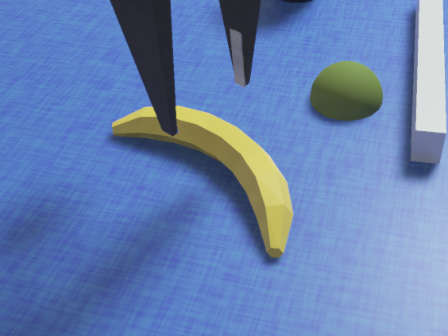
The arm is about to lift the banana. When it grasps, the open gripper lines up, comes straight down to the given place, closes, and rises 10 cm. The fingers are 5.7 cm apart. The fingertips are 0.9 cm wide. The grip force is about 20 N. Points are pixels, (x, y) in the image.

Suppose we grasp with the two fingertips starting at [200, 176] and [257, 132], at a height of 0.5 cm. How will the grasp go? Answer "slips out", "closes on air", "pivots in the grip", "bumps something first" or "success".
success
